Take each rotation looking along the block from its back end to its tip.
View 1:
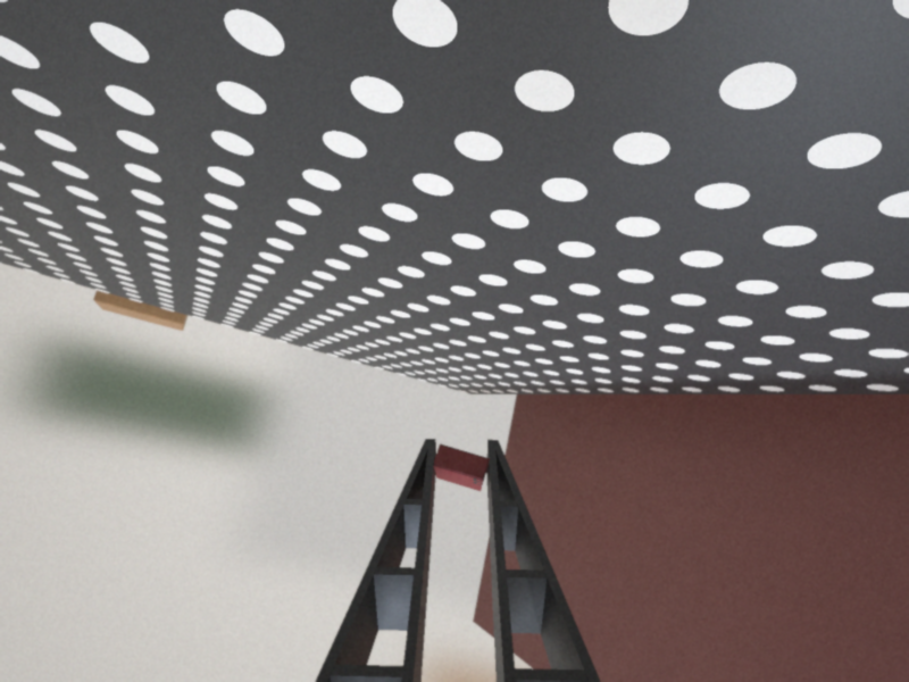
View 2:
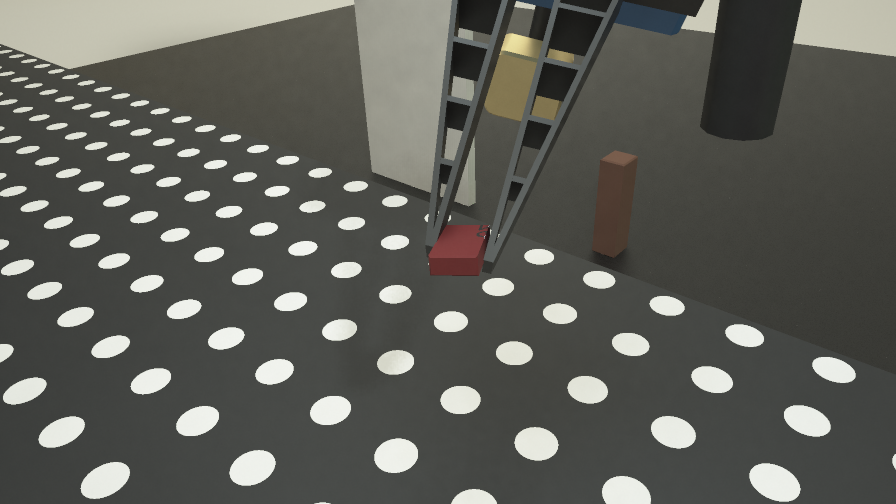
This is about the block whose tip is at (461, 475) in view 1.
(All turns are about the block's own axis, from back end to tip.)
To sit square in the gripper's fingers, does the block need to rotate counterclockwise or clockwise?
counterclockwise
